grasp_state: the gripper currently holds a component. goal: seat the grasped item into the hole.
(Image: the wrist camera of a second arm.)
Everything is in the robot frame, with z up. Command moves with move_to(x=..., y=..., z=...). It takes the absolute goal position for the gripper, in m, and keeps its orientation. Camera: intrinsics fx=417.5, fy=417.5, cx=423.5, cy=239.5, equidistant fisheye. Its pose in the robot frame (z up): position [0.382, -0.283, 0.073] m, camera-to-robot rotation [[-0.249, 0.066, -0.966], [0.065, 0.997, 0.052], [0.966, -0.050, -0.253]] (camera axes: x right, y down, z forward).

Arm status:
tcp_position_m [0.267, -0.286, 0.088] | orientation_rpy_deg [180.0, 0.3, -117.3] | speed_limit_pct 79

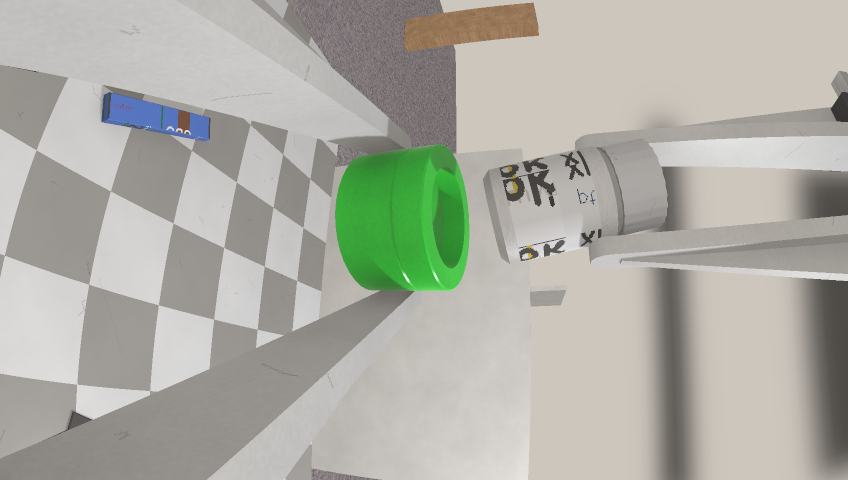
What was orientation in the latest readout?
[180.0, 0.3, -117.3]

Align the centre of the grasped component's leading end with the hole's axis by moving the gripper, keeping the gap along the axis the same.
move_to(x=0.270, y=-0.287, z=0.088)
